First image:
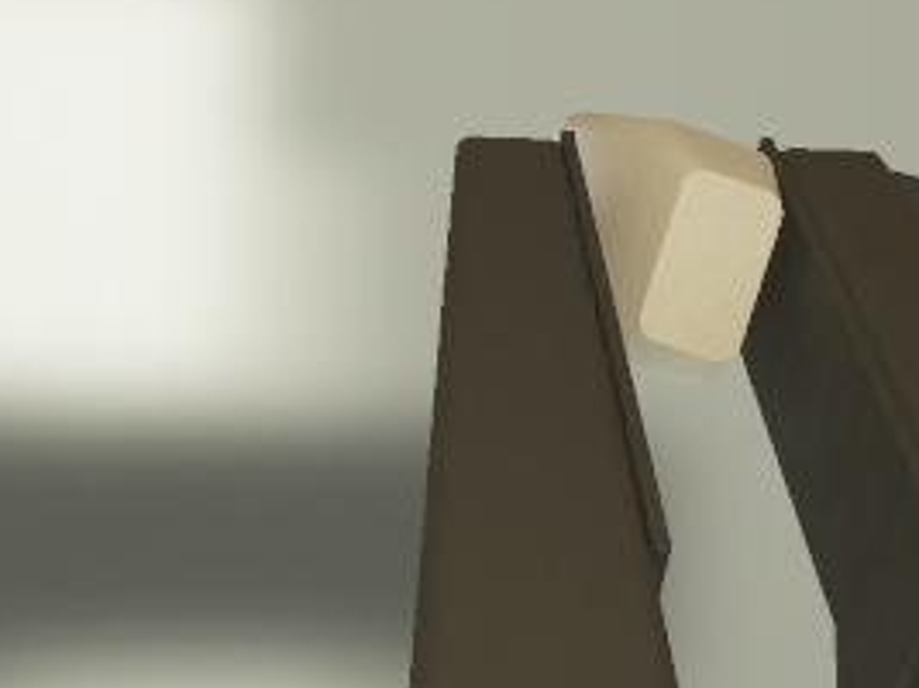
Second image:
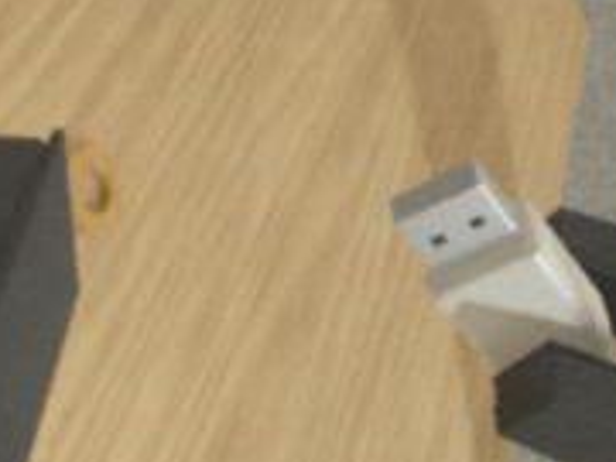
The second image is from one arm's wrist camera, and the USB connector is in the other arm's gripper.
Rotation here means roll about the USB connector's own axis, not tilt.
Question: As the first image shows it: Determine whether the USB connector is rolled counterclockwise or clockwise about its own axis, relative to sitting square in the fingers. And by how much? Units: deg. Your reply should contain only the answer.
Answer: 17° clockwise
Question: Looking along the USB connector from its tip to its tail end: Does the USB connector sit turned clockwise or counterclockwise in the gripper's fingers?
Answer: counterclockwise
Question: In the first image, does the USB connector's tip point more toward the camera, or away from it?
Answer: away
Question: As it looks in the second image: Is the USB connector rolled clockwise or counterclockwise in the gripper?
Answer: counterclockwise
